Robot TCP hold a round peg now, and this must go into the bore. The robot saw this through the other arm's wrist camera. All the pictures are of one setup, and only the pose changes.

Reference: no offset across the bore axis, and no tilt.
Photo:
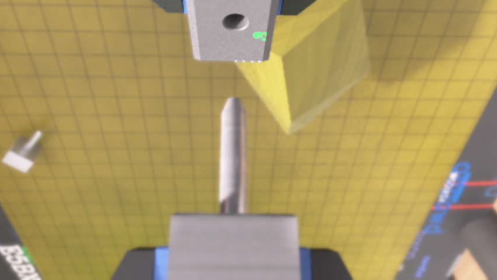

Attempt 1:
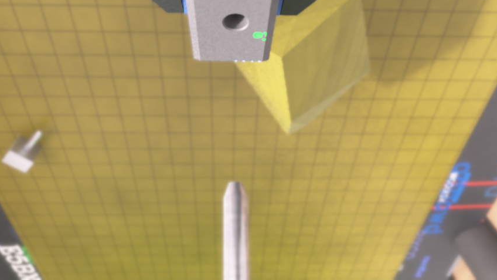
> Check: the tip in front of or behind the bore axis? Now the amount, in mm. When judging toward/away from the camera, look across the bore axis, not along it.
8.4 mm behind
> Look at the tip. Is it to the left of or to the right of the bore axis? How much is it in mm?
0.3 mm right

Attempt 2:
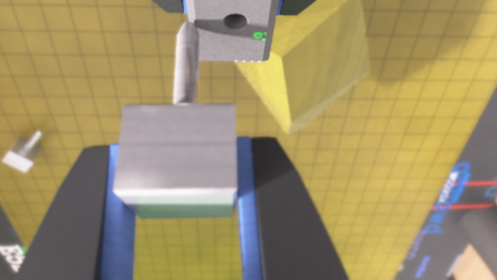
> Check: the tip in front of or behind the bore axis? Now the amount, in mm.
0.8 mm behind
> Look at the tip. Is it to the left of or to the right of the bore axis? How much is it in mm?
8.6 mm left

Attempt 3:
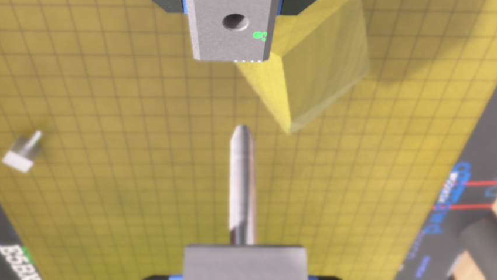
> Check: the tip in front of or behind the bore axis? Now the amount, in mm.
3.8 mm behind
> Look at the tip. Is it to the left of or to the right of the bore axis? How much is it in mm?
1.5 mm right

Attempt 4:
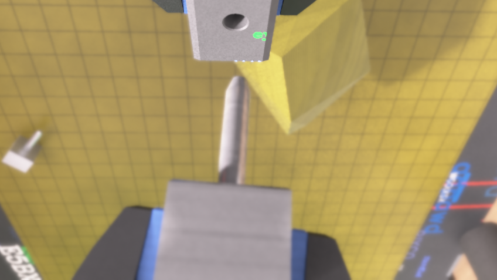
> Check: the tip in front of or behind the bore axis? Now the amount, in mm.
0.7 mm in front
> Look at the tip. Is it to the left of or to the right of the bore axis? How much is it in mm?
0.8 mm right

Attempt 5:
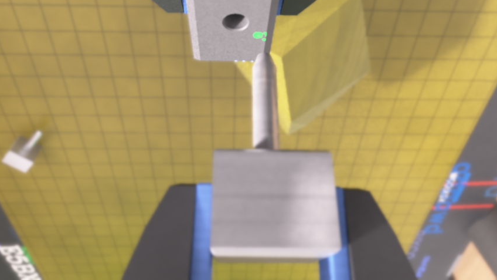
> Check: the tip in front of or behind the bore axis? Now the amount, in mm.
0.4 mm in front
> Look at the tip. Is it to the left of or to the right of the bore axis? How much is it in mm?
5.1 mm right

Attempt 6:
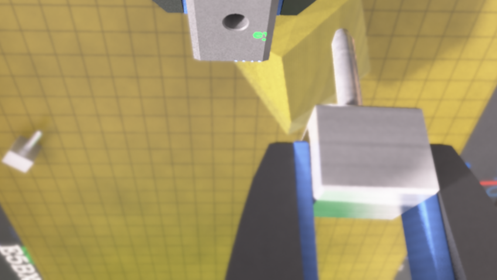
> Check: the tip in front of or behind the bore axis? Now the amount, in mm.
5.7 mm behind
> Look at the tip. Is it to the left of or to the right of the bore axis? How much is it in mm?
19.8 mm right
